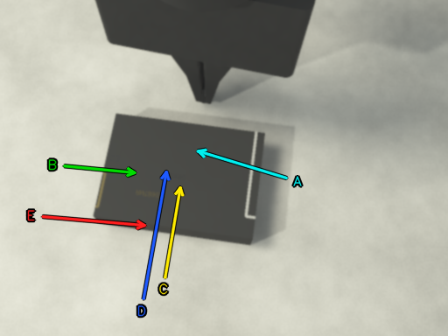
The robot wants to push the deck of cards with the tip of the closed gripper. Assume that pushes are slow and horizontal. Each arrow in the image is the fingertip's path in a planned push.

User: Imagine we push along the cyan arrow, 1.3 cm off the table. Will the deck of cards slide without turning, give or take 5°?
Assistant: No
